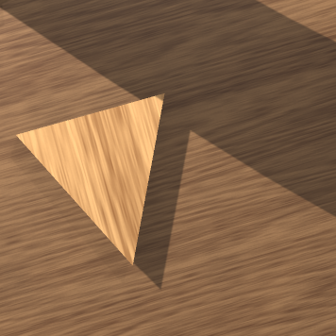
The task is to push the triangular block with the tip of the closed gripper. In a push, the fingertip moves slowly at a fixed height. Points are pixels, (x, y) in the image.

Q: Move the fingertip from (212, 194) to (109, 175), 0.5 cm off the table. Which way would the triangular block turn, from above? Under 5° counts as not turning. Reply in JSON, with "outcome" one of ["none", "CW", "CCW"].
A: {"outcome": "CW"}
